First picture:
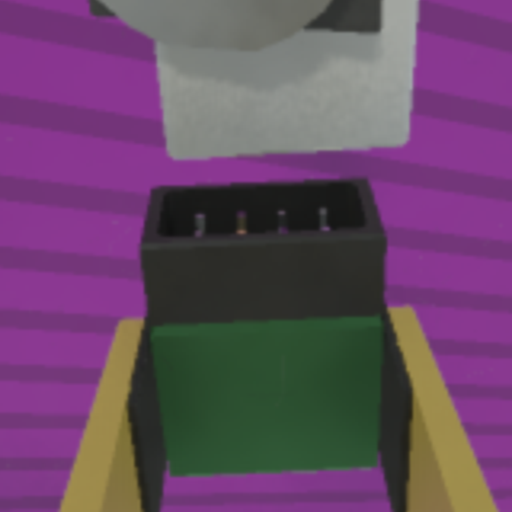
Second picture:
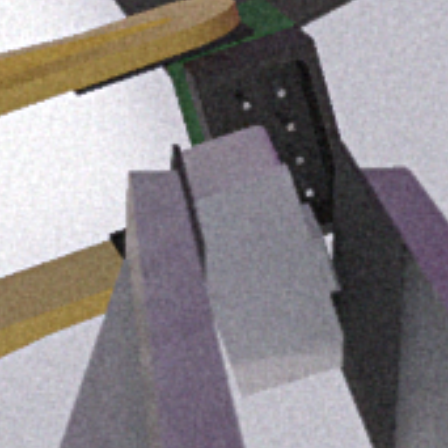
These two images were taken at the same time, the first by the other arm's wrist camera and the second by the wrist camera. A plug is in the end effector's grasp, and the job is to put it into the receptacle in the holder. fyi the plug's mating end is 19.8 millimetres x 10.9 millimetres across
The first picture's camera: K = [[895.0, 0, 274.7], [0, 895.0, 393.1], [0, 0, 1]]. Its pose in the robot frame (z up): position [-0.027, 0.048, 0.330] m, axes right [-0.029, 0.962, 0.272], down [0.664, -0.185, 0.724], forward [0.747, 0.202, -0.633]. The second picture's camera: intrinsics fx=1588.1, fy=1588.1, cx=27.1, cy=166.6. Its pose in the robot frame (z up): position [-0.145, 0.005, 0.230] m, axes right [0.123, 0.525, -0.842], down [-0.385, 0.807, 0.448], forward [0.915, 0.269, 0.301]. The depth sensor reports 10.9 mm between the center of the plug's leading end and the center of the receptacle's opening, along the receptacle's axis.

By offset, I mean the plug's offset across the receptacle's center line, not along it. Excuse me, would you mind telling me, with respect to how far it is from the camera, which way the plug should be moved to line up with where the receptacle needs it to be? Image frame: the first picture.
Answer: Farther from the camera
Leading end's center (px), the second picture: [242, 220]
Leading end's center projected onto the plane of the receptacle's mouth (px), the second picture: [223, 191]
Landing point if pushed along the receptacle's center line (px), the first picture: [287, 241]
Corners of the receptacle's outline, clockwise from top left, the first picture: [164, 190], [356, 181], [368, 228], [156, 237]
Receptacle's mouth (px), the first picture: [261, 208]
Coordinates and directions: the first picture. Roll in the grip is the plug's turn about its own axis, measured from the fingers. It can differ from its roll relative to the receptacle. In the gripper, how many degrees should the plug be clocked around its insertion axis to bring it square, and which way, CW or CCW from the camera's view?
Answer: 18.8° CW
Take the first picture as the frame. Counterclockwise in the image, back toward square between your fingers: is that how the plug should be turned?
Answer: No
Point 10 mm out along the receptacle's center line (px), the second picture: [301, 177]
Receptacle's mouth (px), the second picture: [281, 152]
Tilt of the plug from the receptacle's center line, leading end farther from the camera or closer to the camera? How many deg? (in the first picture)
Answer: Farther, 5.4 deg
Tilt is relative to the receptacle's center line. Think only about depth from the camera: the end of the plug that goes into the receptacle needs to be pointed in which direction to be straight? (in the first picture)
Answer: Toward the camera
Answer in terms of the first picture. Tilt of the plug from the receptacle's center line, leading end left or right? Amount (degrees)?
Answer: Left, 0.1 deg
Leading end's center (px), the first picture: [284, 125]
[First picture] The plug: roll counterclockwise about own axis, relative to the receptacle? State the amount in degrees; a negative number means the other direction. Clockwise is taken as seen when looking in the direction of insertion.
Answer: 2.1
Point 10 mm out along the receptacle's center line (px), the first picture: [256, 108]
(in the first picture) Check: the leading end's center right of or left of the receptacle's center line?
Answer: Right
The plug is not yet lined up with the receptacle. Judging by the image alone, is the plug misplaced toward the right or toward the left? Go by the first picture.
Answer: Toward the right
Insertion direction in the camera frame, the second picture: [-0.07, -0.27, 0.96]
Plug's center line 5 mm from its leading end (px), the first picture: [282, 67]
